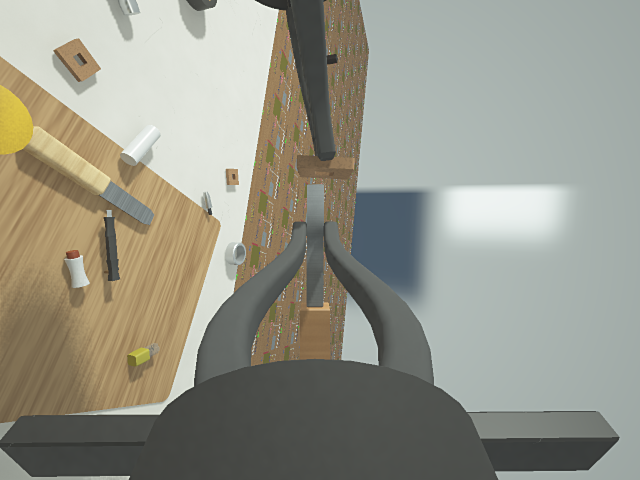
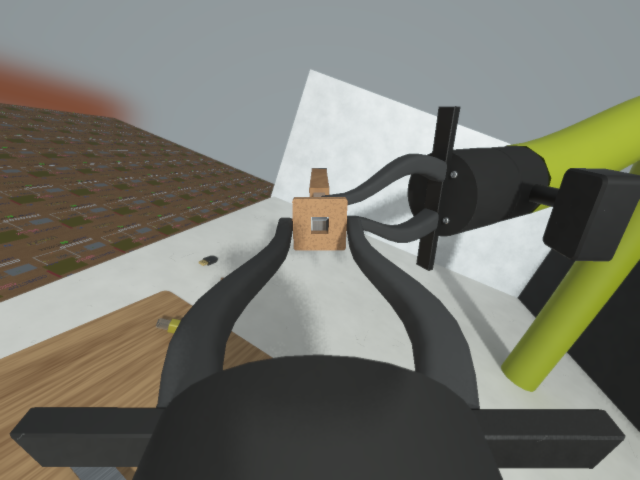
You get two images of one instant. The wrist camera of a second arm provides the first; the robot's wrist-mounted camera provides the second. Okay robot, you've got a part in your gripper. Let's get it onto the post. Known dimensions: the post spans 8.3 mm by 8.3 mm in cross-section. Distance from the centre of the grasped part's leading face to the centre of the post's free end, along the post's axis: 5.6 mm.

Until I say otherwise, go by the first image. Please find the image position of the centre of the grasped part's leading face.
[324, 173]
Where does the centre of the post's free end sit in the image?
[315, 185]
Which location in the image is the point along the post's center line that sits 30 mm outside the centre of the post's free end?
[315, 124]
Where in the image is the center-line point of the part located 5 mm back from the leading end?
[324, 163]
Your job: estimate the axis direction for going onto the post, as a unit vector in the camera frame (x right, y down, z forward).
[0.00, 1.00, 0.03]
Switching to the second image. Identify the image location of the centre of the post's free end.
[319, 227]
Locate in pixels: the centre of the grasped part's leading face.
[319, 222]
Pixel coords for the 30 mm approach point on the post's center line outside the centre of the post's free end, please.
[319, 250]
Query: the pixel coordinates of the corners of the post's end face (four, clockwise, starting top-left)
[313, 220], [326, 220], [326, 233], [313, 233]
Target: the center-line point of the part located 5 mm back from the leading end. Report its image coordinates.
[319, 225]
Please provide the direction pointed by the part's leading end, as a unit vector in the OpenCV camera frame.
[-0.01, -0.35, 0.94]
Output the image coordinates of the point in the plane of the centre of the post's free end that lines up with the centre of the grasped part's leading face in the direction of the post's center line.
[319, 218]
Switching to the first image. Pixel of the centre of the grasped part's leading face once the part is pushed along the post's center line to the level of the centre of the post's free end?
[324, 185]
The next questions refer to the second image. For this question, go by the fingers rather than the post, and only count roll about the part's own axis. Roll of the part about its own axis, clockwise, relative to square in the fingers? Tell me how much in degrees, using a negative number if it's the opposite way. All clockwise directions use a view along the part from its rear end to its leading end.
0
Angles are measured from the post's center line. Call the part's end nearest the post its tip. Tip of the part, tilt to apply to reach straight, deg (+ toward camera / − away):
3°
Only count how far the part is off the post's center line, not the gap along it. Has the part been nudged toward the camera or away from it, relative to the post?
Toward it
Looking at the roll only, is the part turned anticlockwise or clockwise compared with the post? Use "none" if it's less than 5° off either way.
none
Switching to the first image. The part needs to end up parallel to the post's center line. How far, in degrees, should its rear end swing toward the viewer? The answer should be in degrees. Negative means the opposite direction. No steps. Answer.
0
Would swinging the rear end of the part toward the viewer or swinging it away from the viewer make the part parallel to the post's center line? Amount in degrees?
0°
